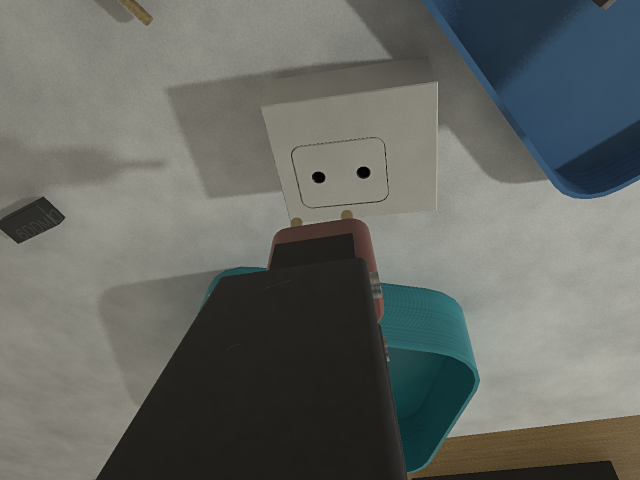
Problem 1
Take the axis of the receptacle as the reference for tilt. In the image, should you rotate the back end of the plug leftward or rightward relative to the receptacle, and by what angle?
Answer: Leftward, 3.5°

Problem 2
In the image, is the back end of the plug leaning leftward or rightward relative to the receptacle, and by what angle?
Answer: Rightward, 3.5°

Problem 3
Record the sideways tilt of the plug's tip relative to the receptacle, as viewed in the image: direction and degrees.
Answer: Left, 3.5°

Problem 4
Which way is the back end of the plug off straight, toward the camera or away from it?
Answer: Toward the camera, by 8.9°.

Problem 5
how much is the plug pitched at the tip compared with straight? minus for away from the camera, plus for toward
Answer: -8.9°

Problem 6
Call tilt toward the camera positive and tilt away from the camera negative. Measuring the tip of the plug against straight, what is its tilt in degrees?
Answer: -8.9°

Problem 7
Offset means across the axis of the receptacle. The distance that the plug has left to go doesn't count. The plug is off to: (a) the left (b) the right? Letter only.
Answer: a

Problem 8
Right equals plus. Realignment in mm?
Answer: 5.9 mm

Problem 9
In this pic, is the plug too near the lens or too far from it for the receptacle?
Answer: Too far

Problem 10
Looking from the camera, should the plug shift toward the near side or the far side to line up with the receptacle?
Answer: Near side

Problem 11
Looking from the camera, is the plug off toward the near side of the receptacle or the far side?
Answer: Far side
